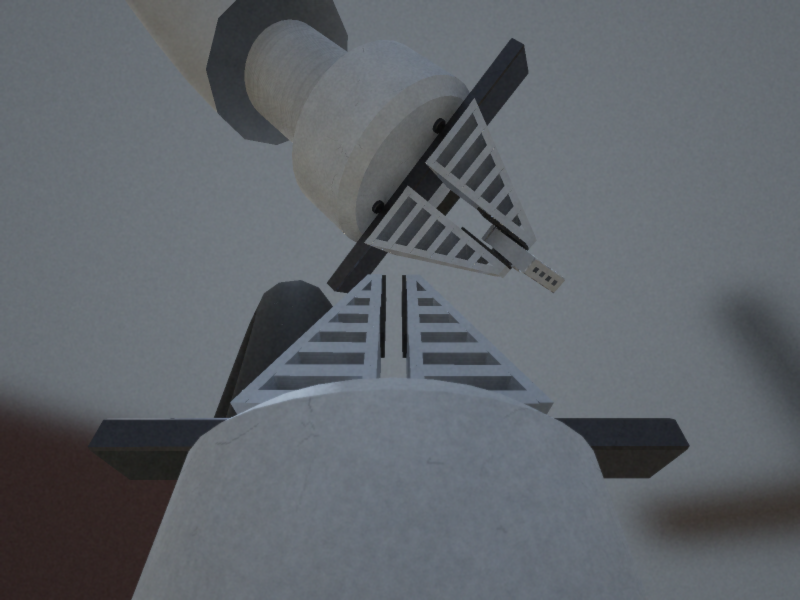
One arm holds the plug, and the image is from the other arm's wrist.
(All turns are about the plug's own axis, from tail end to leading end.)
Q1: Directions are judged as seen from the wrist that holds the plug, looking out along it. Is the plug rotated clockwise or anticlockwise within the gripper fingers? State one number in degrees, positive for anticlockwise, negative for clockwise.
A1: -5
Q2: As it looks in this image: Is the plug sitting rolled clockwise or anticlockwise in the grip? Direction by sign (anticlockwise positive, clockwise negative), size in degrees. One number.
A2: 5
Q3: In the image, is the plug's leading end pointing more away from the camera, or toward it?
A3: Toward
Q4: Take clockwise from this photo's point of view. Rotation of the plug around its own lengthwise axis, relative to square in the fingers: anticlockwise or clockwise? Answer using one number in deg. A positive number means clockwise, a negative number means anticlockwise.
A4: -5
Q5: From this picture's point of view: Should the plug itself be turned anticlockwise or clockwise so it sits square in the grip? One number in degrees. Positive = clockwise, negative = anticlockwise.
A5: 5
